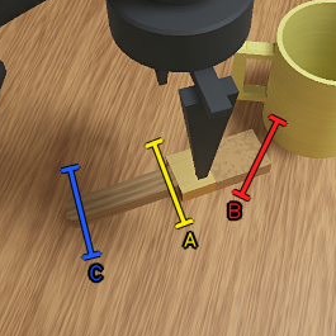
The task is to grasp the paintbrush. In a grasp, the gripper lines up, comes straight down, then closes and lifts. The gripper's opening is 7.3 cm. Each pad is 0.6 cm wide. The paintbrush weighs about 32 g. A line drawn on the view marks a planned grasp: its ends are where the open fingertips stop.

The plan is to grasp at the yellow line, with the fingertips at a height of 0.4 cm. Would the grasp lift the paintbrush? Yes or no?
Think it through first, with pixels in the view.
Open fingertips: [154, 143] and [184, 223]
Way in: clear.
The fingers overlap it by 0.8 cm from their tips.
Width at the pads: 2.5 cm
Once gripped, the pads press on it about 10° from head-on.
Weight: about 32 g
Center of mass: [178, 178], 0.7 cm horizontally from the middle of where it's gripped
The pads can hold that.
Answer: Yes
